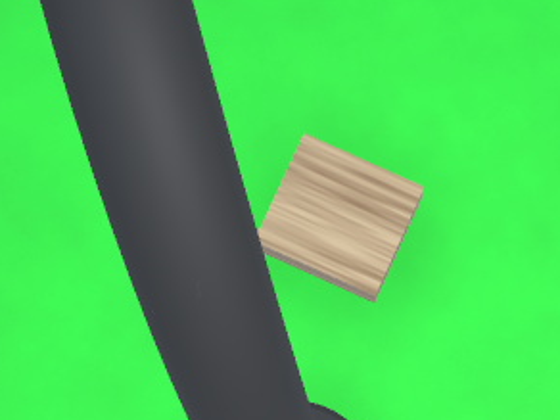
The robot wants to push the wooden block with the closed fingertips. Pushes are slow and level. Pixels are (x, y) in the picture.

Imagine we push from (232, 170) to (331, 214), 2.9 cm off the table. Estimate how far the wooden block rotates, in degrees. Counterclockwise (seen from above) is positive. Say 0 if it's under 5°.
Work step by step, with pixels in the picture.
In the picture, it goes mostly right.
The center of mass is at (339, 219).
The push's line passes through the center of mass.
Pushing right, through the center of mass, slides it with almost no turn.
Answer: 0
